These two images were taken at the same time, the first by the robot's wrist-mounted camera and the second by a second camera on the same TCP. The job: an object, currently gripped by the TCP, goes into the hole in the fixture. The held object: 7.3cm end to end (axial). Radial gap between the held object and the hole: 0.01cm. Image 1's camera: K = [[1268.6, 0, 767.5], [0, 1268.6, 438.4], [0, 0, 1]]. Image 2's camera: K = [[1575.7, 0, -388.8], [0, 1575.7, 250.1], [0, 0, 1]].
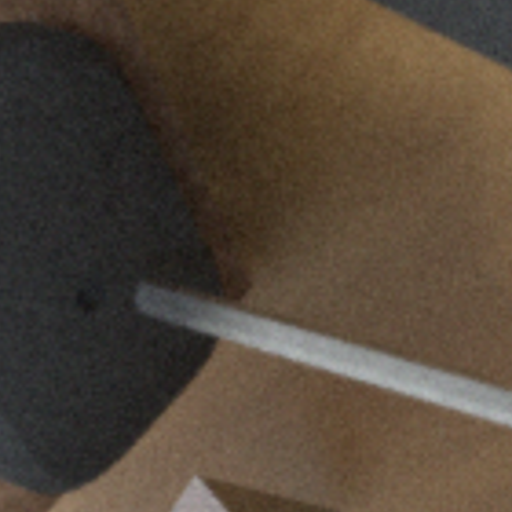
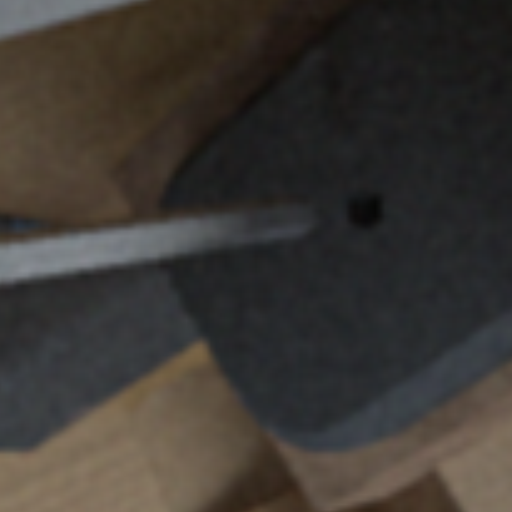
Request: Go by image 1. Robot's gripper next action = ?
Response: Tilt the object's tail end 2.3° to the far side, pivoting on its tip. Move the object 1 mm toward the bottom of the picture and 1 mm to the far side. Then guide it straight in.
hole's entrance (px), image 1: (91, 294)
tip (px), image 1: (147, 295)
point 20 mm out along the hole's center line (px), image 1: (280, 357)
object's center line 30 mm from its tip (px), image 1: (441, 383)
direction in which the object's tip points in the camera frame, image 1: [-0.93, -0.27, 0.27]
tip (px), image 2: (300, 214)
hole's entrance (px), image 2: (364, 209)
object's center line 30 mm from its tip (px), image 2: (11, 256)
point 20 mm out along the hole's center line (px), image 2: (196, 227)
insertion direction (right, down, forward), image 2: [0.86, -0.08, 0.51]
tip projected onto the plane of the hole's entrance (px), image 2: (346, 208)
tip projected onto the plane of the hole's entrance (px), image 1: (92, 277)

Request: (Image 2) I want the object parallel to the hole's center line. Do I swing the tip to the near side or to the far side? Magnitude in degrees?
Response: far side, 2.3°

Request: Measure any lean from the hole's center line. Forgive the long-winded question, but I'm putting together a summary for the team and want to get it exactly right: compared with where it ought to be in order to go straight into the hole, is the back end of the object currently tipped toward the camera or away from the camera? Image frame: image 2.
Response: Away
